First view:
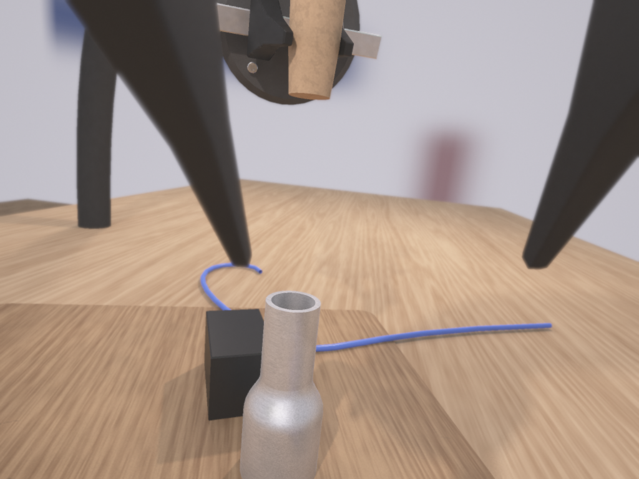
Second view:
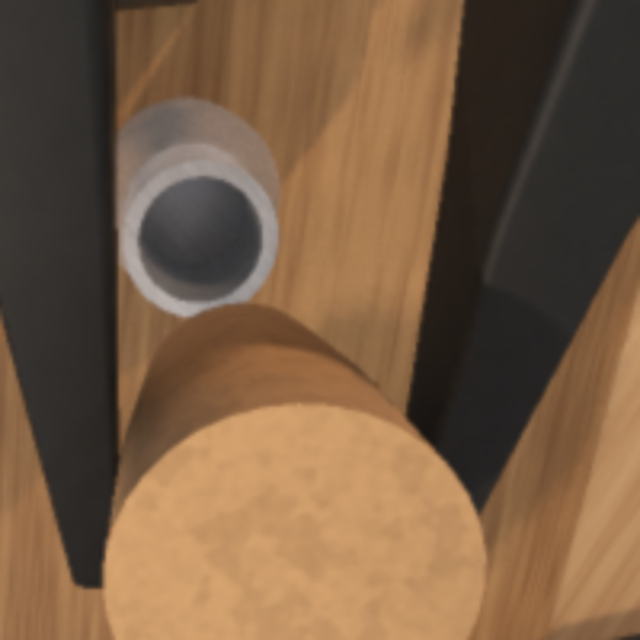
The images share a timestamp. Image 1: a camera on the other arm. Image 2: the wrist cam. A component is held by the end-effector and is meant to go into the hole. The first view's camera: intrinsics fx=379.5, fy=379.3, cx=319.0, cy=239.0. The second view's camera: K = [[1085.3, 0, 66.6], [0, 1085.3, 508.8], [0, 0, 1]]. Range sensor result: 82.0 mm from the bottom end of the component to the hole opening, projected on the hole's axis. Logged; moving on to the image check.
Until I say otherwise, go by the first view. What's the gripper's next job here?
Shift the component 0.9 mm to the right and 0.6 mm further from the camera. Then slide it straight in.
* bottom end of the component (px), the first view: (309, 96)
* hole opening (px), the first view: (293, 300)
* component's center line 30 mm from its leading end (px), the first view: (317, 7)
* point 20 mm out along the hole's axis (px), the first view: (297, 255)
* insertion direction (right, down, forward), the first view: [-0.10, 0.97, 0.22]
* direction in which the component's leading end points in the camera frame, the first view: [-0.10, 0.97, 0.22]
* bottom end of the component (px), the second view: (237, 397)
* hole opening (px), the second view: (200, 241)
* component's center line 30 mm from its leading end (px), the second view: (281, 550)
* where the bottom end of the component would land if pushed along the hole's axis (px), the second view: (193, 243)
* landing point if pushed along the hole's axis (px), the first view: (291, 301)
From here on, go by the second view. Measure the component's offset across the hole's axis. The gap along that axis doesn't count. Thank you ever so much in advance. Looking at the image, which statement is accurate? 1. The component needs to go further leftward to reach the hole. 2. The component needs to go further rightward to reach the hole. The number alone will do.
2
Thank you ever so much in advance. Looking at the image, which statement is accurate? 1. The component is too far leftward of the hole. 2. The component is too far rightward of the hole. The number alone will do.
1
